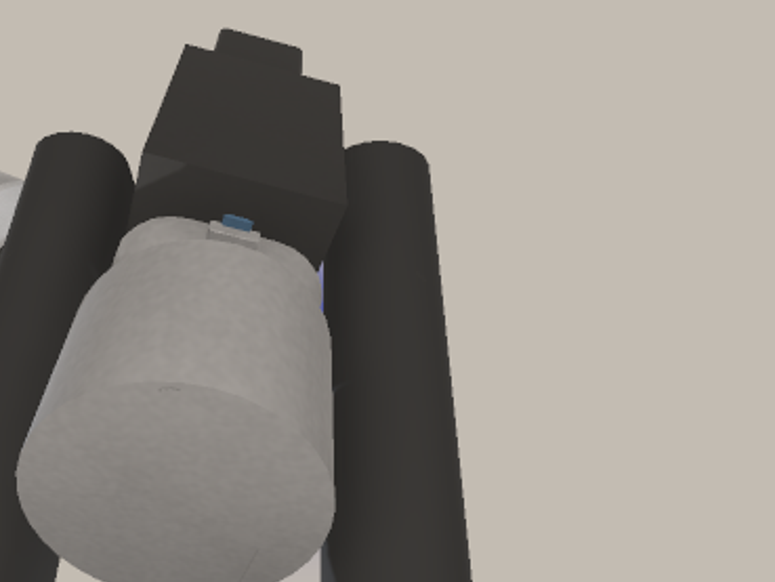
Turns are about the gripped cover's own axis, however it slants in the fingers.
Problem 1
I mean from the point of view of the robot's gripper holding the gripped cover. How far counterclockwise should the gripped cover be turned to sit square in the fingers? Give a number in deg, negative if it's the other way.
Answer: 15
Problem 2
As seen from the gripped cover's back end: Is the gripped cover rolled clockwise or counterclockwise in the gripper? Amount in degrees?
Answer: Clockwise, 15 degrees
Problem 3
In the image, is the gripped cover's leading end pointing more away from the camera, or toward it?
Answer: Away
